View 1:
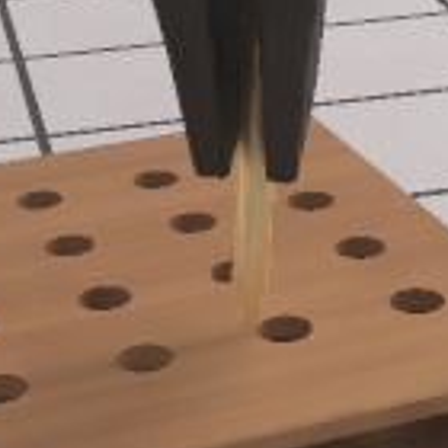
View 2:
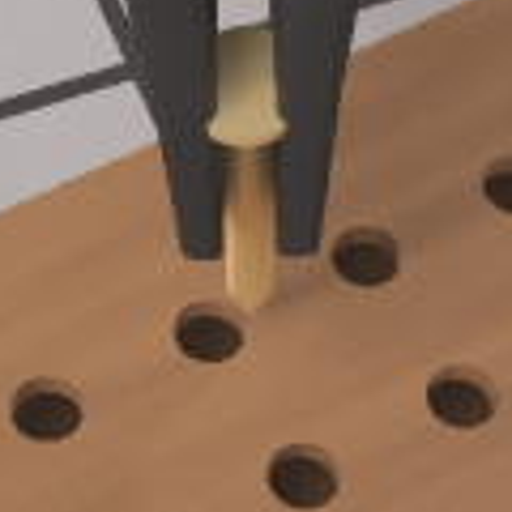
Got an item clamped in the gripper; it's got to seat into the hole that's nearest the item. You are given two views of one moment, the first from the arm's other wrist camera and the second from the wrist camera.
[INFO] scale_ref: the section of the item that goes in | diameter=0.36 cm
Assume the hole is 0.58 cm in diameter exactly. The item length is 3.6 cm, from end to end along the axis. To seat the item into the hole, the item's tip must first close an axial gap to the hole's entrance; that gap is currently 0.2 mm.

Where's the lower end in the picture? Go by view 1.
[248, 334]
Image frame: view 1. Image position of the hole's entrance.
[284, 328]
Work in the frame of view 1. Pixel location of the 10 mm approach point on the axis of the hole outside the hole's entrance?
[280, 236]
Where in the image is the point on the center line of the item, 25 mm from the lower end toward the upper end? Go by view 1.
[259, 79]
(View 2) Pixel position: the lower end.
[251, 311]
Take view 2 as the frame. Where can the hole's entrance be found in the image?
[210, 331]
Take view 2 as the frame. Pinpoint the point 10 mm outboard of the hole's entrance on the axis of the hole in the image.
[214, 261]
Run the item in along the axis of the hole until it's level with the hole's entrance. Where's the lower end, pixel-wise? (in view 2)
[251, 312]
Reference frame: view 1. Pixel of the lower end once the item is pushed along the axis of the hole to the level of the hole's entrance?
[248, 335]
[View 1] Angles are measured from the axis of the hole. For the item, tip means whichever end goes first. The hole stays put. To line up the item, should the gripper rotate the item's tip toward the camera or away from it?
Rotate the tip 7° away from the camera.
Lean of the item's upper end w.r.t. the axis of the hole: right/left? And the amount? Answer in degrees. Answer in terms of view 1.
Right, 5°
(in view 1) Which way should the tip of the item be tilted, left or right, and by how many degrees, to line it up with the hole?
Right, 5 degrees
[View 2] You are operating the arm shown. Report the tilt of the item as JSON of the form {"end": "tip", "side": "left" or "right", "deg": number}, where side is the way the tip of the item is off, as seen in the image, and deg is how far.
{"end": "tip", "side": "right", "deg": 3}
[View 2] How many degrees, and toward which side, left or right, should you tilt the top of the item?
3 degrees, right
